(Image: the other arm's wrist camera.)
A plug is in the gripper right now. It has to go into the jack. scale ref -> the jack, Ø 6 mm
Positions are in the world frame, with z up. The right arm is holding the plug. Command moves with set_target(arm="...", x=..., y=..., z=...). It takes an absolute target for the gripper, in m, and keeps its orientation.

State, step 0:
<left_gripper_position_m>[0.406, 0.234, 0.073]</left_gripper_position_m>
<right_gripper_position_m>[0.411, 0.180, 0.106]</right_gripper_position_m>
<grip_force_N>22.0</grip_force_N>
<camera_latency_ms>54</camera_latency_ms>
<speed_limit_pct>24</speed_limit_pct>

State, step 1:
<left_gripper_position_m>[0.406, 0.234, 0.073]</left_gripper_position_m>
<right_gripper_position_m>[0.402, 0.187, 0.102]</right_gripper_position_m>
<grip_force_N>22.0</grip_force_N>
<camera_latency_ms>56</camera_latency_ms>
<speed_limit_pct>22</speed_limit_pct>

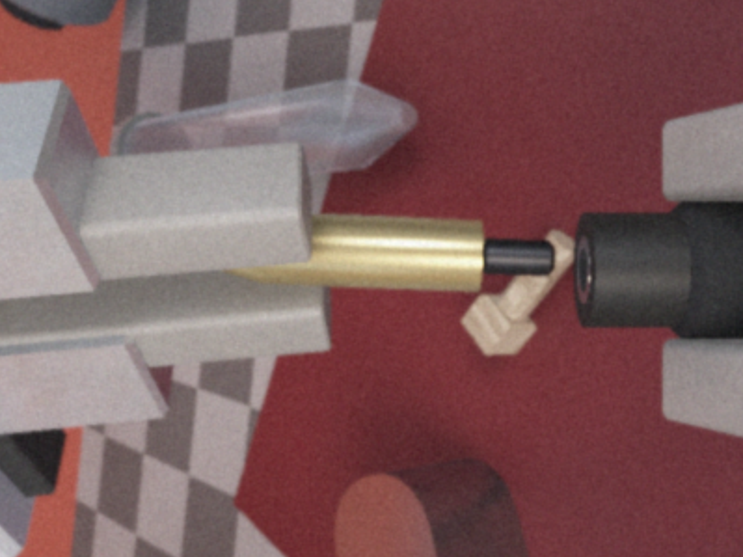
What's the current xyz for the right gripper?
[0.402, 0.187, 0.102]
